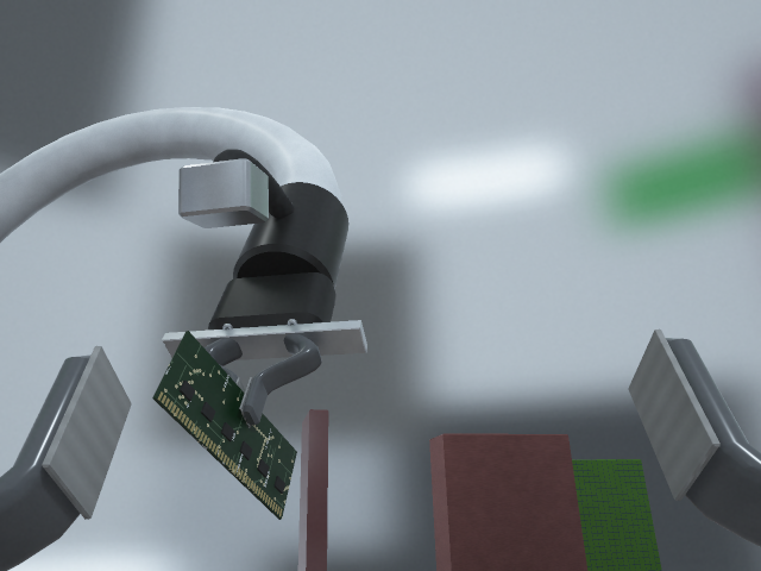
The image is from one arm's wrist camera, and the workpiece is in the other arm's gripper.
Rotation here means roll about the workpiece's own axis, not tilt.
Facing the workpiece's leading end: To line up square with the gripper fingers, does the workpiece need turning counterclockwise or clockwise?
clockwise

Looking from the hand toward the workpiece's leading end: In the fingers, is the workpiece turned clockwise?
yes

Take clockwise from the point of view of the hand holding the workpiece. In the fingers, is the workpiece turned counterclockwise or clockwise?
clockwise
